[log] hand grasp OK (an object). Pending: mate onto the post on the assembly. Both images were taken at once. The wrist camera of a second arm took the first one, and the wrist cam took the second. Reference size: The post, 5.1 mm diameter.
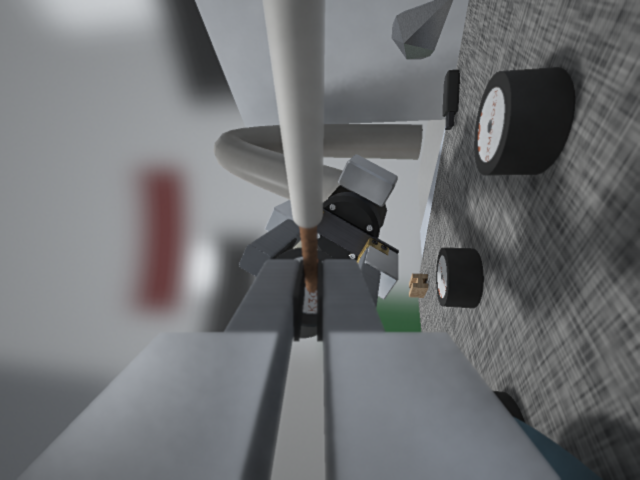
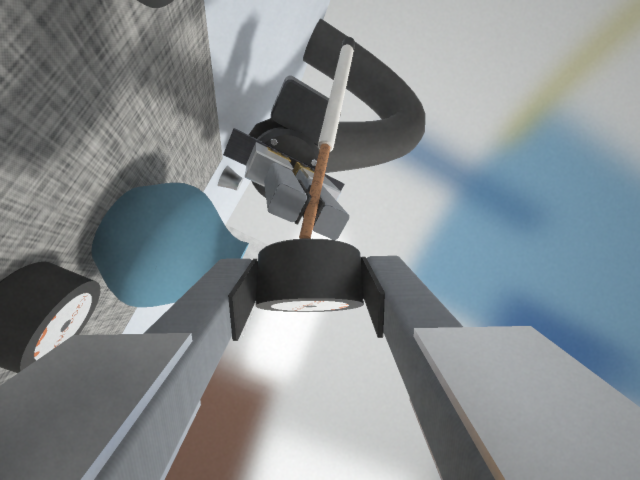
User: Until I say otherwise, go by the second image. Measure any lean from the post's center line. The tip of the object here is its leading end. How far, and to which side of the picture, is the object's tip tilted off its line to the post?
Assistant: 12° to the left
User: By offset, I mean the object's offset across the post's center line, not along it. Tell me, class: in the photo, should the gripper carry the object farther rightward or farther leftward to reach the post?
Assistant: It should carry it farther leftward.
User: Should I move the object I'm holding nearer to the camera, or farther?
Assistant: I should move it farther.
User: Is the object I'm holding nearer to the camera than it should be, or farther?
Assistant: It's nearer than it should be.
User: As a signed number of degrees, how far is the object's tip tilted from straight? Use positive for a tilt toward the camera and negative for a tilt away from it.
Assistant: +8°
